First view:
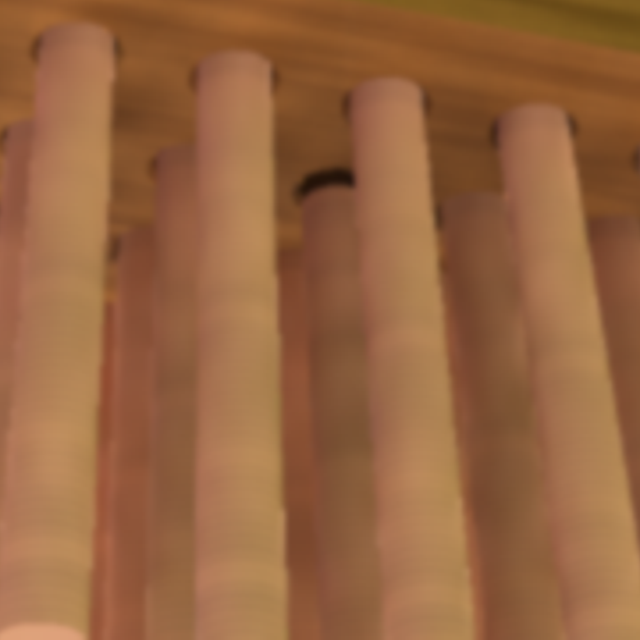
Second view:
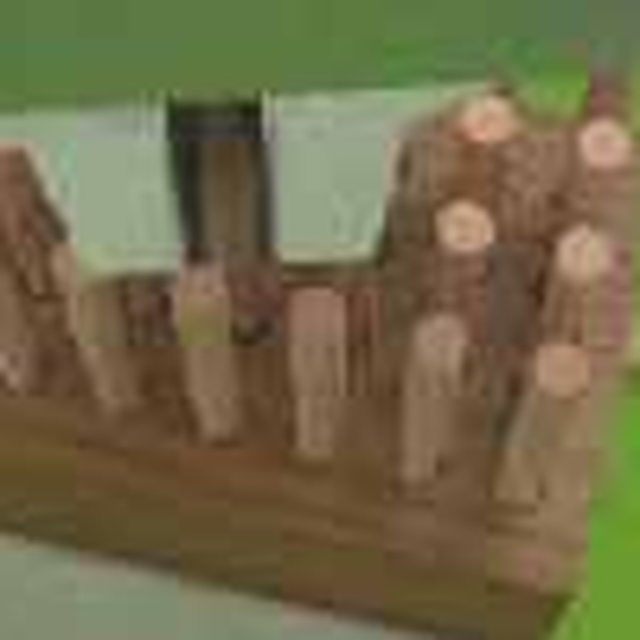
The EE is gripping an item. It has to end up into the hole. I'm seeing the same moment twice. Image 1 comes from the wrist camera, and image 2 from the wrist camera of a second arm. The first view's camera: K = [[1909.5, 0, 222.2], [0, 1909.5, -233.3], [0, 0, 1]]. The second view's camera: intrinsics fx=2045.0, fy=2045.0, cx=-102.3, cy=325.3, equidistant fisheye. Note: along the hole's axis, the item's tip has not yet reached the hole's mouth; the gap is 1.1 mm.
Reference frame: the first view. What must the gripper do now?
It's lined up and straight, so push it straight in.
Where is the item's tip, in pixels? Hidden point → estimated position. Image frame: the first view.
(335, 206)
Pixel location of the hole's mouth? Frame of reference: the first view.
(335, 192)
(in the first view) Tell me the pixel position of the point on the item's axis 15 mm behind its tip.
(347, 402)
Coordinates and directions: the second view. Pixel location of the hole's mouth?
(243, 318)
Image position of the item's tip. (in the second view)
(243, 314)
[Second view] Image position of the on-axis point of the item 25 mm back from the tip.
(233, 226)
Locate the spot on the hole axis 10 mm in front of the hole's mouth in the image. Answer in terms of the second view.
(239, 285)
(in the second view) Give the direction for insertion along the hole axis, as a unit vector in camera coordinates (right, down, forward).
[0.19, 0.33, 0.92]
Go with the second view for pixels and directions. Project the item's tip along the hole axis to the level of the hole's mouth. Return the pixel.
(243, 317)
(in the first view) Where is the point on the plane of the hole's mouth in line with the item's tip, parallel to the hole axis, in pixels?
(335, 193)
